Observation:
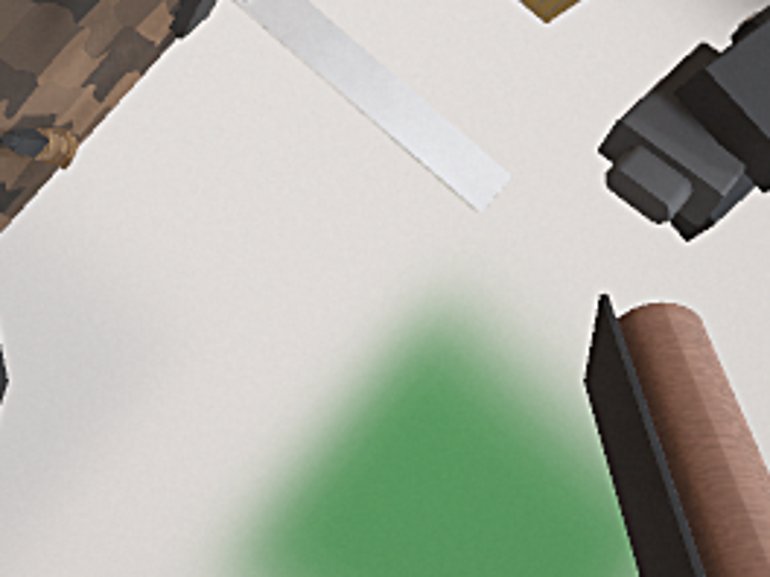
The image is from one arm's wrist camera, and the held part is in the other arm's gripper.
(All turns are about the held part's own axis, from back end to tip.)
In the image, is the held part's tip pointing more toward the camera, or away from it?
Toward
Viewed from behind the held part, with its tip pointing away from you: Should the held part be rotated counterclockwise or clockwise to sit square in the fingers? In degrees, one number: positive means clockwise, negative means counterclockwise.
-13
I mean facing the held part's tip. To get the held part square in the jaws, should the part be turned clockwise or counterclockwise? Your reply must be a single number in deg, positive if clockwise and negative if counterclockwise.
13
